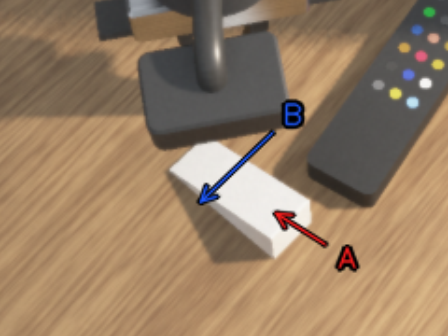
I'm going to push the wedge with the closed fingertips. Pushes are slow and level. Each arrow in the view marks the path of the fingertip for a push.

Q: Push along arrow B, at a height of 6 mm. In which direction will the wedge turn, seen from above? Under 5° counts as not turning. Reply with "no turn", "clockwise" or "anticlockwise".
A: anticlockwise
